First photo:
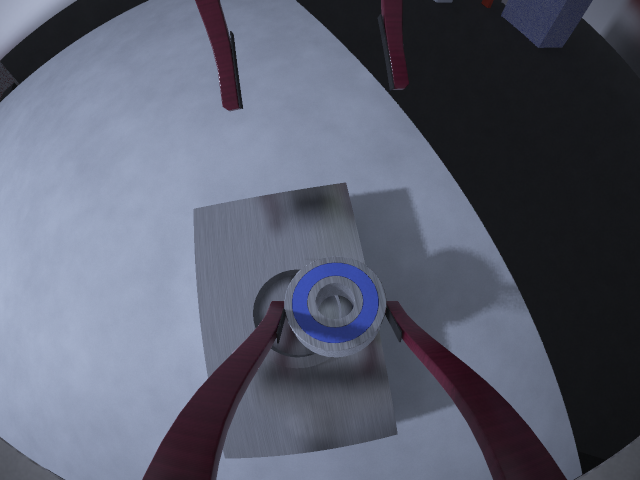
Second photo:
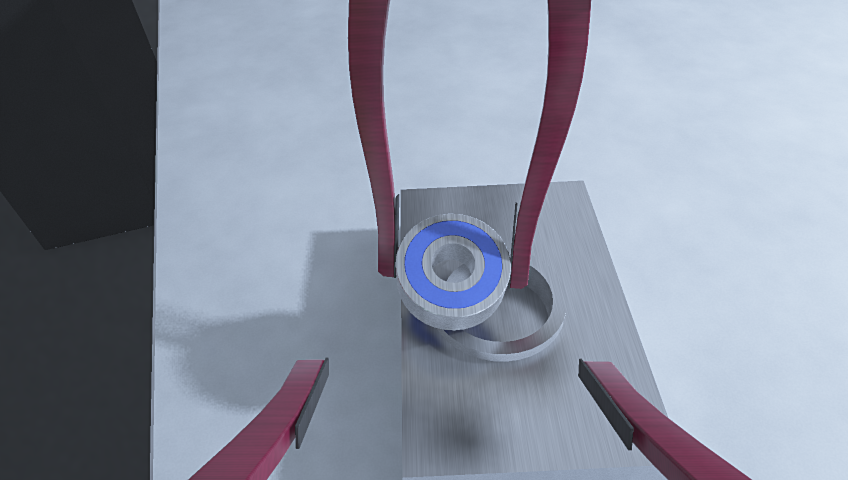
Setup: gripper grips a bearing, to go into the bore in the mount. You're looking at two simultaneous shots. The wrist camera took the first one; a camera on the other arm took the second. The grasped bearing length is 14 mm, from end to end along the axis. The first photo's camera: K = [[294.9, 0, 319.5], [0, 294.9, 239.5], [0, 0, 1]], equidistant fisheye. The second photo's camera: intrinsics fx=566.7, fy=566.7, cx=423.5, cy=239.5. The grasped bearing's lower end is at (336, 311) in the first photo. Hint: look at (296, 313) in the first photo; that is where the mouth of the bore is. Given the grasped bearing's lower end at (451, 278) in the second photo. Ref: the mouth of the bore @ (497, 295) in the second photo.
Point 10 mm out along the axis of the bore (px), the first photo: (295, 311)
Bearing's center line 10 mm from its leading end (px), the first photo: (335, 304)
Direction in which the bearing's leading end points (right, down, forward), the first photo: [0.08, 0.55, 0.83]
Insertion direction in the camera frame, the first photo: [-0.01, 0.31, 0.95]
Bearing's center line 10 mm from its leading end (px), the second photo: (452, 267)
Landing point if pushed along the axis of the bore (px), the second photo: (451, 292)
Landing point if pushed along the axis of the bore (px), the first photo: (335, 312)
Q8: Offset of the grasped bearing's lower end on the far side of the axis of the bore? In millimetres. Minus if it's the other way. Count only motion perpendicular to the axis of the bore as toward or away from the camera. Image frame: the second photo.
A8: 0.8
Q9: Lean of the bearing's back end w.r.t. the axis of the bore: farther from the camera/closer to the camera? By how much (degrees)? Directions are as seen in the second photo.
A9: 15 deg closer
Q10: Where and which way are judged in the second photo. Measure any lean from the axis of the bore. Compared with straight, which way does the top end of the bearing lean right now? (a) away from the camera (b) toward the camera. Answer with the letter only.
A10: b
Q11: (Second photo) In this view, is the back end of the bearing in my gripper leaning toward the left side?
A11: No
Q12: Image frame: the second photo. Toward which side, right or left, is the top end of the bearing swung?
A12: right
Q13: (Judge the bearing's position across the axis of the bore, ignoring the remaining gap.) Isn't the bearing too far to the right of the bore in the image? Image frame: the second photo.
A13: No
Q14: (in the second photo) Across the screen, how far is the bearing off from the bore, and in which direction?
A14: 19.4 mm to the left
